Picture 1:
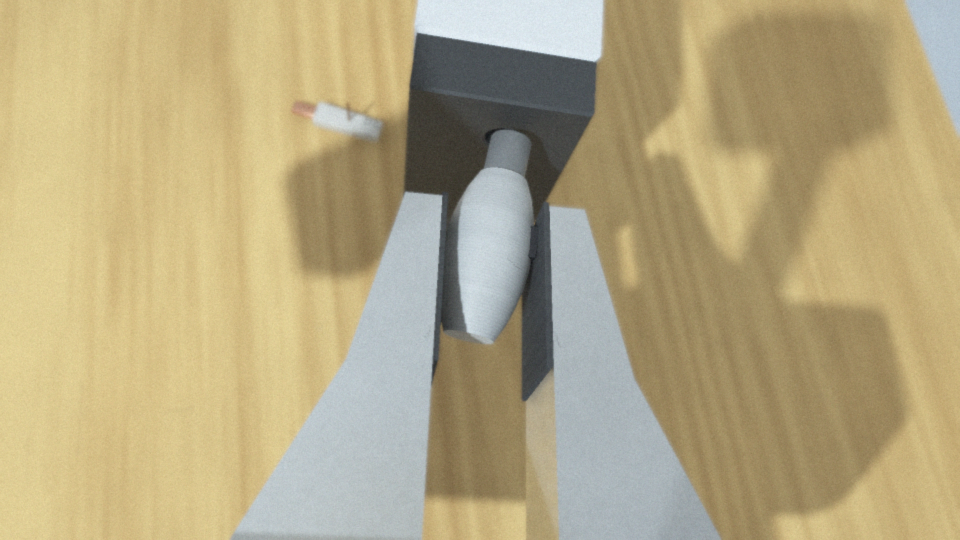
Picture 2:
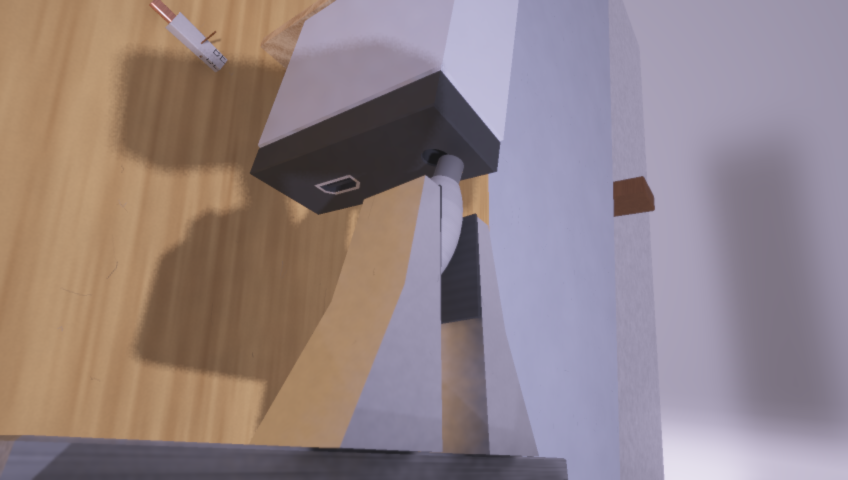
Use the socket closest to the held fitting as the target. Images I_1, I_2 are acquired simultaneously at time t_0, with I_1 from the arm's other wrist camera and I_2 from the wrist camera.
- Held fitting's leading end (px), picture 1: (511, 139)
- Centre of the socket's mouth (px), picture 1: (505, 140)
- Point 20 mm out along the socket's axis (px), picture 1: (496, 245)
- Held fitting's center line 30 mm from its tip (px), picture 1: (474, 310)
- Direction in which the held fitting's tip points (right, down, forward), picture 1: [0.21, -0.94, 0.27]
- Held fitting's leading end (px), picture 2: (451, 162)
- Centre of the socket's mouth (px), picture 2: (435, 158)
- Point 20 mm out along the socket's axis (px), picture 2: (423, 223)
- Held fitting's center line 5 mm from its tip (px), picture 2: (446, 178)
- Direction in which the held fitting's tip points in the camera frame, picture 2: [0.27, -0.86, 0.43]
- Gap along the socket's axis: 3 mm
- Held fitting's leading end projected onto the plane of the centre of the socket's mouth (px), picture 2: (452, 154)
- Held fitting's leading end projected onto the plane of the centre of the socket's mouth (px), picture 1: (512, 125)
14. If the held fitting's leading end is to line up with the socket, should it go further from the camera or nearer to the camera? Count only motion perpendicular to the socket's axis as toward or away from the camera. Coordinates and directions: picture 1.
Further
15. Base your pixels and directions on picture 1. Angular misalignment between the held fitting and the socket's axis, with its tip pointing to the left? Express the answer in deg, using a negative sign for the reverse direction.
-7
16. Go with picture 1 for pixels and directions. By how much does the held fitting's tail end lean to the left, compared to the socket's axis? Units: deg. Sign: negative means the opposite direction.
7
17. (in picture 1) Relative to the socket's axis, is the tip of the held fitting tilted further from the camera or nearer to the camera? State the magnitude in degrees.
Nearer, 3°
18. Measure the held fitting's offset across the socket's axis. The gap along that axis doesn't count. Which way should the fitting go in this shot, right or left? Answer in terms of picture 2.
It should go left.
